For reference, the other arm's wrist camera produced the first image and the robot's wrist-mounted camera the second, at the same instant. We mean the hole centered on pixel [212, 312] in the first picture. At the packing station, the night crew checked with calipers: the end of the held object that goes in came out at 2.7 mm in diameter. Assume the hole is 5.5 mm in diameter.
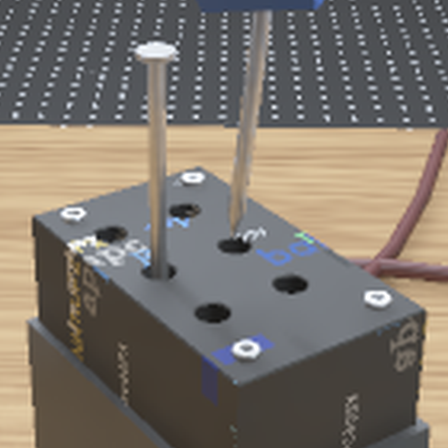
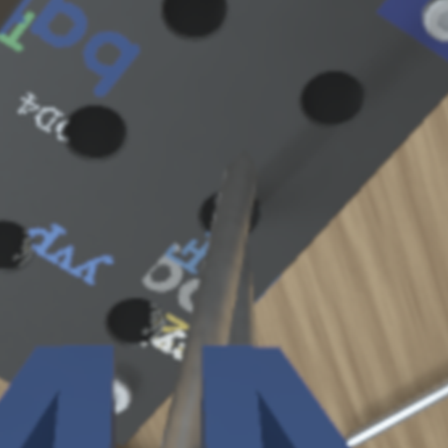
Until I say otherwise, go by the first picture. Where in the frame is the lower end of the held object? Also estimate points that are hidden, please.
[233, 235]

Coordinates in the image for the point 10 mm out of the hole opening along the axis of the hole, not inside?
[213, 256]

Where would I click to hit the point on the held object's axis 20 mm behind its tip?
[249, 112]

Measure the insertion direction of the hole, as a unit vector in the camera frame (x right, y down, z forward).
[0.01, 0.87, 0.49]

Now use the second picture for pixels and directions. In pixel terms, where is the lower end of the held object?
[245, 151]

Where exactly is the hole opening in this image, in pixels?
[333, 99]

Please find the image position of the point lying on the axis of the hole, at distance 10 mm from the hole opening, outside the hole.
[347, 160]

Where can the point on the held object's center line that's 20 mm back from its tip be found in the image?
[217, 288]

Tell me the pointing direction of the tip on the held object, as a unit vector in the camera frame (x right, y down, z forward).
[0.16, -0.35, 0.92]

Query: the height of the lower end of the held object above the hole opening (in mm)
9.3 mm

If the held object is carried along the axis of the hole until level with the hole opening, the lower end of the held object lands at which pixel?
[239, 95]

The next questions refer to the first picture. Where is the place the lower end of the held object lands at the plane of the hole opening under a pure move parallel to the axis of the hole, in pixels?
[232, 286]

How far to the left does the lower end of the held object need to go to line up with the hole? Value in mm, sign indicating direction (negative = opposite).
3.0

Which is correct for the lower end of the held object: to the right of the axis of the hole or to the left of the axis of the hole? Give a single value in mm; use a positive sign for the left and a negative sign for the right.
-3.0

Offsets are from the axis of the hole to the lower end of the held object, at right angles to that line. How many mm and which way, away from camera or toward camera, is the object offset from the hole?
7.8 mm away from the camera.

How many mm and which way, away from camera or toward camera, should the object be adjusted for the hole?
7.8 mm toward the camera.

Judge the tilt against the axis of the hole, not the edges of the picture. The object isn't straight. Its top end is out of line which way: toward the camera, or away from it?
away

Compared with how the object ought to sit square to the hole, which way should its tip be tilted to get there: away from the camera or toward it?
Away from the camera

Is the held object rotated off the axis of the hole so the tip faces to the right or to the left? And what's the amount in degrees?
left, 6 deg

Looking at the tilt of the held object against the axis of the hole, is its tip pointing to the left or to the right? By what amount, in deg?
left, 6 deg
